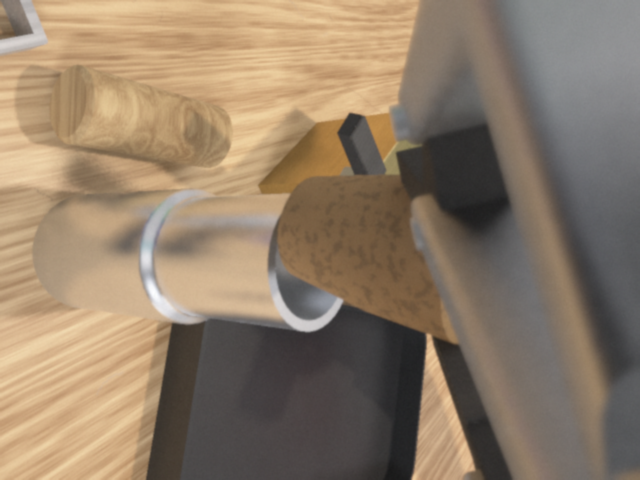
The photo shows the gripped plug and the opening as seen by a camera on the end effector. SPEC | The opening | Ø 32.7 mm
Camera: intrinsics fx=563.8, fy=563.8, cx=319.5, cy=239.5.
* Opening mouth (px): [313, 261]
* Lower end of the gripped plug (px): [311, 227]
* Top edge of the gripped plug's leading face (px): [319, 176]
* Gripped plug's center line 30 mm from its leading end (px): [417, 251]
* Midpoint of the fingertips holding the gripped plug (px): [438, 250]
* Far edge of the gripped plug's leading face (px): [339, 229]
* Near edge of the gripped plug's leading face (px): [278, 225]
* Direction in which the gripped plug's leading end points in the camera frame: [-0.80, -0.19, 0.57]
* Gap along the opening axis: 8.3 mm
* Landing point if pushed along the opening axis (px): [285, 227]
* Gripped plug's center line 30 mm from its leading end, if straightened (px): [419, 227]
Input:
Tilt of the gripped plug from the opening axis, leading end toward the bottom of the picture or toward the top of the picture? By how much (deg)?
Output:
Up, 10 degrees
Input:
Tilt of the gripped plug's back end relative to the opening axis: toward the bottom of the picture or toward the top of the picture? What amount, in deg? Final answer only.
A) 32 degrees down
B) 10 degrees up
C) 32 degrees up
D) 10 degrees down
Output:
D
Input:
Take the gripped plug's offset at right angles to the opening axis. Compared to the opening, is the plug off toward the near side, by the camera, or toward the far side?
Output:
Toward the near side, 12.5 mm.
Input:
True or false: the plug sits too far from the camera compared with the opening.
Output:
False
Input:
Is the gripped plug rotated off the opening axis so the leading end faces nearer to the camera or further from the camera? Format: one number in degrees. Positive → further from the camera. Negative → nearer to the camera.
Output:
-1
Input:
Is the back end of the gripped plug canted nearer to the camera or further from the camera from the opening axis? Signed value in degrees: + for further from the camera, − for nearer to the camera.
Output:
1
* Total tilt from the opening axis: 10 degrees
